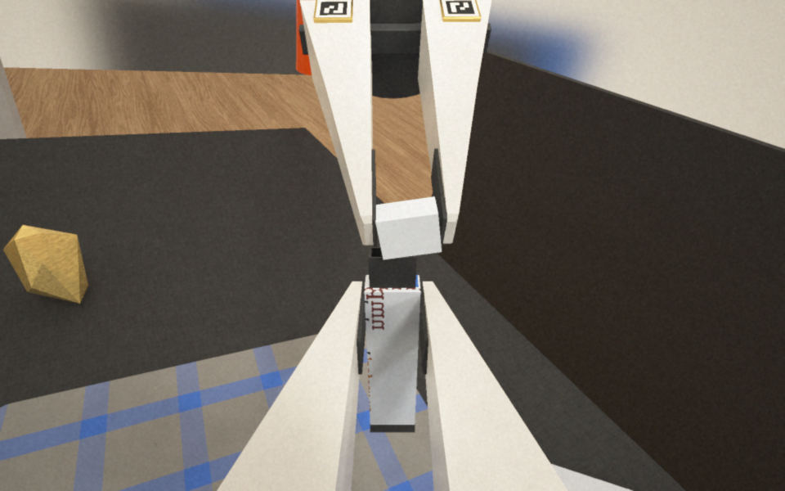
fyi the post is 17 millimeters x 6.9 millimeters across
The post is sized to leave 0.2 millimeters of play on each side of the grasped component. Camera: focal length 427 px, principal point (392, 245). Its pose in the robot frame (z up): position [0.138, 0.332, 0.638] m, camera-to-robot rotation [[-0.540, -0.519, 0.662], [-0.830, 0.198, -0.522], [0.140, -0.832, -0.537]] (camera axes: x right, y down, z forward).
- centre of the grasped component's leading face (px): (411, 247)
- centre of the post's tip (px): (392, 252)
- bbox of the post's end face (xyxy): [368, 247, 416, 257]
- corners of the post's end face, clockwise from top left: (369, 247), (415, 247), (416, 257), (368, 257)
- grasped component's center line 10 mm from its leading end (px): (408, 224)
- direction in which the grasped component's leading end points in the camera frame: [0.14, 0.77, 0.62]
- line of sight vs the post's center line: 57°
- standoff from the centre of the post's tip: 2 mm
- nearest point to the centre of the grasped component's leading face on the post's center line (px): (392, 247)
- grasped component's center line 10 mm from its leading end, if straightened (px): (412, 222)
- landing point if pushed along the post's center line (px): (411, 252)
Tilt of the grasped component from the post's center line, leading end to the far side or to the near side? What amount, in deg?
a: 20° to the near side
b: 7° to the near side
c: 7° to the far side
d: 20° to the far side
c
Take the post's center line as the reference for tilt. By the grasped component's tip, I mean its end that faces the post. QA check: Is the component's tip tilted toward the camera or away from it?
The tip is tilted 7° away from the camera.
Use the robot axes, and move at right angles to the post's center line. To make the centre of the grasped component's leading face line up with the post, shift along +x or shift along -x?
+x
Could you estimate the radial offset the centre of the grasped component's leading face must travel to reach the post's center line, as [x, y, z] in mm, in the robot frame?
[3.5, 5.6, -0.9]
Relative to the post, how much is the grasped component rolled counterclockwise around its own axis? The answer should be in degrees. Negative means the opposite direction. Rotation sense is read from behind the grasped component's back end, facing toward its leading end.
+2
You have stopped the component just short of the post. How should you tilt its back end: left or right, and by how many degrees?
Right, 8°
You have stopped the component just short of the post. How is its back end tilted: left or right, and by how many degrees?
Left, 8°
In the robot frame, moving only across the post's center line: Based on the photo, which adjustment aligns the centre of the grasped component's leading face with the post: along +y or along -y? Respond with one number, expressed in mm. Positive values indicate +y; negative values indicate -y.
+6
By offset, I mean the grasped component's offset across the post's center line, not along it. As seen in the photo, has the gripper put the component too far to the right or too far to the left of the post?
It has put it too far to the right.
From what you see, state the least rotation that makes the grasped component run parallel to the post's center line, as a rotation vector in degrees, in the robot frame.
[11, 1, -1]
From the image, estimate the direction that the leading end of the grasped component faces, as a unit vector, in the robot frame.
[-0.06, -0.29, -0.95]
